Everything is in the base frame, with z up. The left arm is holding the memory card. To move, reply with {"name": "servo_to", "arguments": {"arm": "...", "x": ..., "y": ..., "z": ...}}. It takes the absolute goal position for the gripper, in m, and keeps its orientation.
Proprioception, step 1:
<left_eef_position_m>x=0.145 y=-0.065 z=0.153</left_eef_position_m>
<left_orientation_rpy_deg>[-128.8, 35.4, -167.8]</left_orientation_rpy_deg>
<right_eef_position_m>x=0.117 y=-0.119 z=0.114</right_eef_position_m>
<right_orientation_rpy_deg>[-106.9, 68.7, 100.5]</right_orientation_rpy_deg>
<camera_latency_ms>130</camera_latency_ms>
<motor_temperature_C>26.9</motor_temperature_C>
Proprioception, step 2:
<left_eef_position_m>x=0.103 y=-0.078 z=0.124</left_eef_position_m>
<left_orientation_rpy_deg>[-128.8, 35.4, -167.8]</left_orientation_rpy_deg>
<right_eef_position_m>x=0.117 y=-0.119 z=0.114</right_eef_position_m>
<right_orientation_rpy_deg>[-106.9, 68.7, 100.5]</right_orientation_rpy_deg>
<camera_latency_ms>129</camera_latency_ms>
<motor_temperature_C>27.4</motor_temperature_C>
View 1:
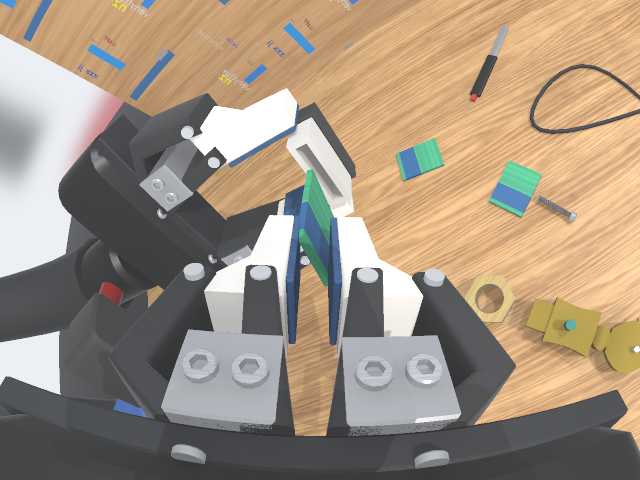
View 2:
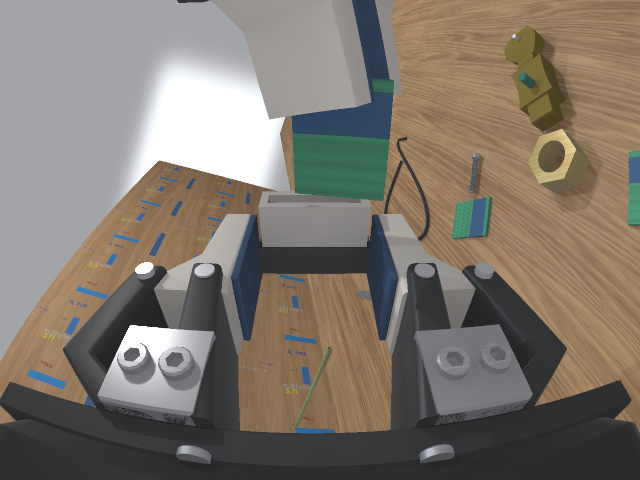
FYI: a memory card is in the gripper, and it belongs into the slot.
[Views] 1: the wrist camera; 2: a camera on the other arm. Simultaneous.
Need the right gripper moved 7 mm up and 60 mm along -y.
{"name": "servo_to", "arguments": {"arm": "right", "x": 0.117, "y": -0.179, "z": 0.121}}
